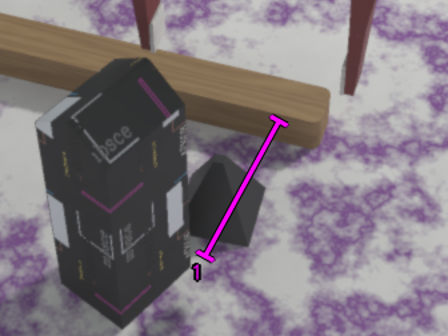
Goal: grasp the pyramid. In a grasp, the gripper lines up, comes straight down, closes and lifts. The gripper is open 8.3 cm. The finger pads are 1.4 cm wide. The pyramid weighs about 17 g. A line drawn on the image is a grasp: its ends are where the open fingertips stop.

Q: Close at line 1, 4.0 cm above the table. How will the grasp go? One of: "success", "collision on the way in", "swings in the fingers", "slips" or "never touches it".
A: never touches it
